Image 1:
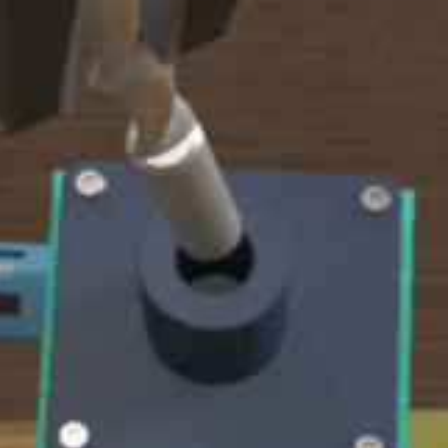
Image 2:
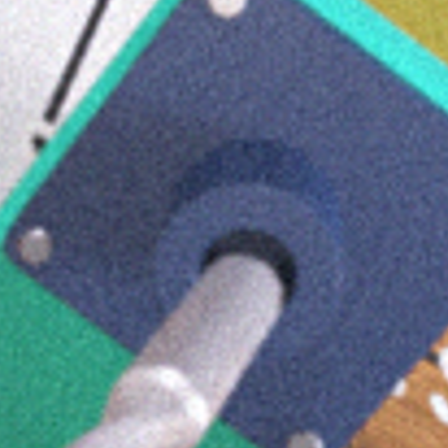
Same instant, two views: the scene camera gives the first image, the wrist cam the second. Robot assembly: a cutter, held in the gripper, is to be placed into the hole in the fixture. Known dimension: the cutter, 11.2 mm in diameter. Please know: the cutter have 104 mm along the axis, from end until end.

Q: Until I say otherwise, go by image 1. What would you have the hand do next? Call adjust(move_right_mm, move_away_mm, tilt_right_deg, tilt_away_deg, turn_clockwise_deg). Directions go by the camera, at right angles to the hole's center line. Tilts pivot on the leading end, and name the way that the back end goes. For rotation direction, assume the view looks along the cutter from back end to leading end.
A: adjust(0.6, -0.8, 8, 5, 0)
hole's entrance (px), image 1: (213, 257)
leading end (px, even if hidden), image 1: (209, 230)
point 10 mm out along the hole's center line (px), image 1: (213, 235)
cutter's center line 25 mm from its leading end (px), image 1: (186, 183)
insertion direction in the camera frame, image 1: [-0.09, 0.23, 0.97]
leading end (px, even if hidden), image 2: (242, 292)
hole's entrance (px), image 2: (246, 277)
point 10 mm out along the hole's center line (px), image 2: (243, 298)
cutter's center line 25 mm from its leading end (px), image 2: (199, 352)
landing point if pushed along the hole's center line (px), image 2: (245, 270)
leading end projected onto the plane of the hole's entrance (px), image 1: (210, 253)
